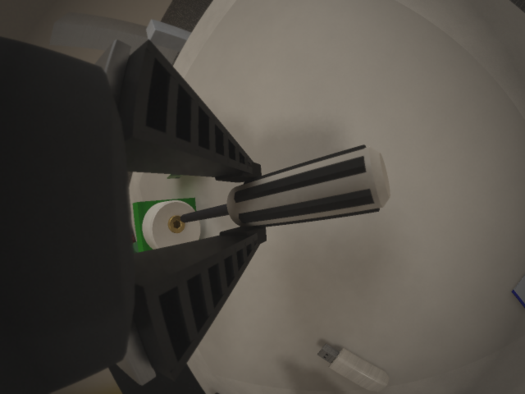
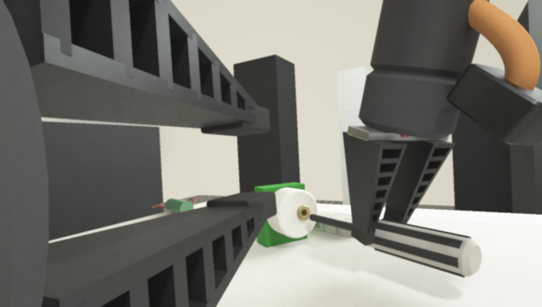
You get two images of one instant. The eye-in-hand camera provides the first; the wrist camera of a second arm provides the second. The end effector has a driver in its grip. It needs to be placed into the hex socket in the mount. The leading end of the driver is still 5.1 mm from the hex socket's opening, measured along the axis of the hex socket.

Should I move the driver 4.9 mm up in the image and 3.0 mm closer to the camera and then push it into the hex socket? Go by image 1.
No. That move goes the wrong way. Tilt the driver's tail end 6° down in the image, pivoting on its tip. Move the driver 4.9 mm down in the image and 3.0 mm closer to the camera. Then push it straight in.
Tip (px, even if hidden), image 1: [183, 218]
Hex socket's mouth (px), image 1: [177, 224]
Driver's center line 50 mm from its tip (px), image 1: [219, 211]
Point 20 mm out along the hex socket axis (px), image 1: [188, 225]
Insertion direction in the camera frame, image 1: [-0.75, 0.08, 0.66]
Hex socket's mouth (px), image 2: [304, 213]
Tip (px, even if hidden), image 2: [311, 217]
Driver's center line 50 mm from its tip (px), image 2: [351, 227]
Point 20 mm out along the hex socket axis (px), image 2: [317, 216]
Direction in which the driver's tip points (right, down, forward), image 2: [-0.57, 0.00, 0.82]
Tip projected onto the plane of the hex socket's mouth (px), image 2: [308, 216]
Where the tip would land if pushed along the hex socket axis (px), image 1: [180, 218]
